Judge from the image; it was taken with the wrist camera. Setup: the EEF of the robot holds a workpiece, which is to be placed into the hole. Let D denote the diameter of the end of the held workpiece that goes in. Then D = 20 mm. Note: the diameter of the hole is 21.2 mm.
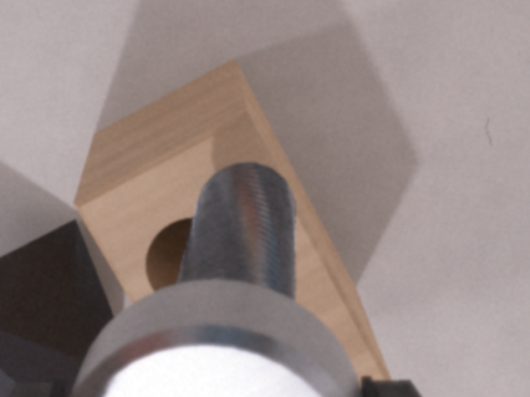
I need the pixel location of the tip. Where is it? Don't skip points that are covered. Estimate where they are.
x=246, y=207

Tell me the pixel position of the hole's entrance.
x=195, y=265

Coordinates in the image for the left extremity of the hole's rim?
x=145, y=270

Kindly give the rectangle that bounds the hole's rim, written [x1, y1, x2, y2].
[145, 217, 244, 311]

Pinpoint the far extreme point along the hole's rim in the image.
x=199, y=311

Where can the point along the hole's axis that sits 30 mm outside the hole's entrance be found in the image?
x=196, y=312

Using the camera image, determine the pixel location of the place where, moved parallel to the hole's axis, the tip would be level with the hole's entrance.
x=243, y=189

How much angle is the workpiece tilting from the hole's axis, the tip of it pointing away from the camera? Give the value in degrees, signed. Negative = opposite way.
-1

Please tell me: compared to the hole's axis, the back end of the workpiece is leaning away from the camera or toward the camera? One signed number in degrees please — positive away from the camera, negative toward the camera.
1

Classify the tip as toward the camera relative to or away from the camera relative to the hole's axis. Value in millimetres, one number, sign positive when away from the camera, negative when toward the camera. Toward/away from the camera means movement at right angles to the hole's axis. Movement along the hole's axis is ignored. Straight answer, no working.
-15

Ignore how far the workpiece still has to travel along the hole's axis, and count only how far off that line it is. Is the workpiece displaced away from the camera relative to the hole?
No

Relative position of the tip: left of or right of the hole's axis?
right

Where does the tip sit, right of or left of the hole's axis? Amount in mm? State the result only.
right, 12 mm

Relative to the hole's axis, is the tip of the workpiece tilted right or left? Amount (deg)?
right, 5 degrees

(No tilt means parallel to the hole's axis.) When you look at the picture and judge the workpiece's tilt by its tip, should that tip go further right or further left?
The tip should go further left.
